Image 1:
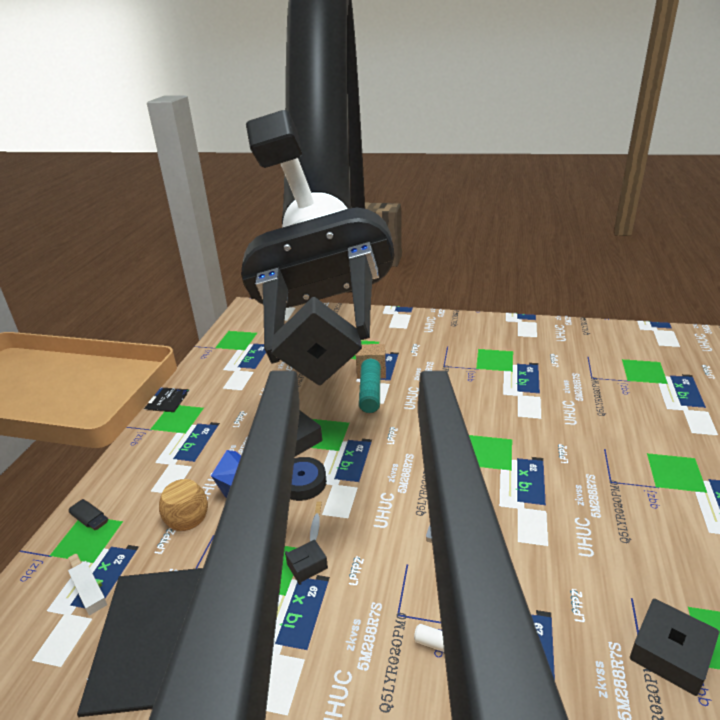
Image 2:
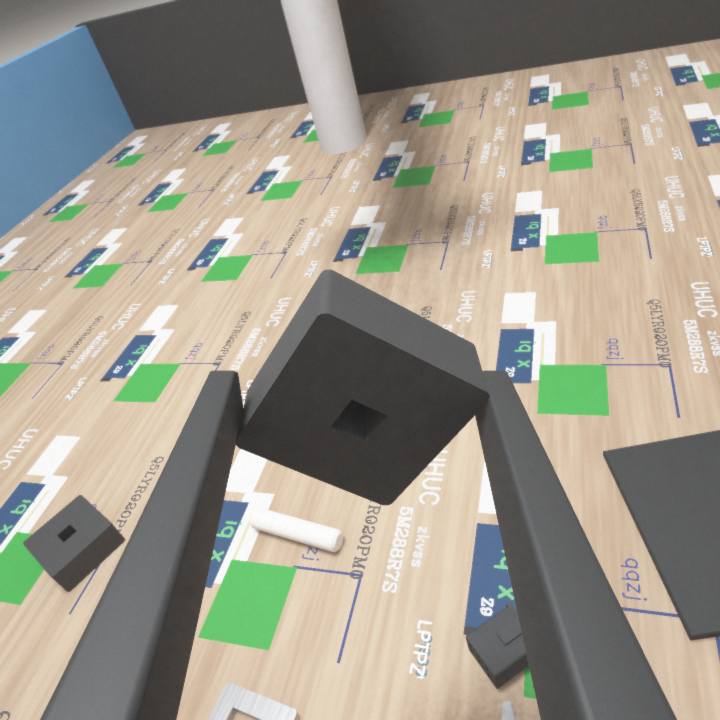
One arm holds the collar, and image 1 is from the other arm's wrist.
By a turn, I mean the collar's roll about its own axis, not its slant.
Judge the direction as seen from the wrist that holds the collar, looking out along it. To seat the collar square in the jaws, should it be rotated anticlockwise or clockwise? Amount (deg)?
Anticlockwise, 31°
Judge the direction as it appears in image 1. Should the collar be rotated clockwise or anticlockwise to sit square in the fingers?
Clockwise
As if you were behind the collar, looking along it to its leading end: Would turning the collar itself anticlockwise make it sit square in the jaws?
Yes
